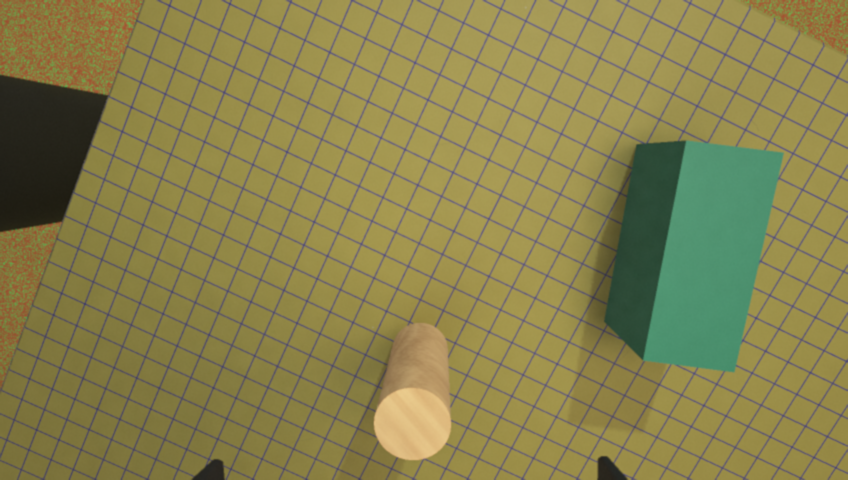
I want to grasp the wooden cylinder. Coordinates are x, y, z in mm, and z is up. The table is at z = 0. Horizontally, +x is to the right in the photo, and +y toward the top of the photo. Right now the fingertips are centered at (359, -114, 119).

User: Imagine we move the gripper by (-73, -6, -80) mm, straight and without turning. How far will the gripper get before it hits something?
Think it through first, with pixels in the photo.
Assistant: Path of the gripper's tip: (408, 472) to (246, 371)
Height above the table: 119 mm to 39 mm
After 61 mm, a finger hits the wooden cylinder at (445, 414).
Answer: About 61 mm

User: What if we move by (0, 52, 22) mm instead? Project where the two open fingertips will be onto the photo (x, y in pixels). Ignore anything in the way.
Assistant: (168, 311) and (641, 302)
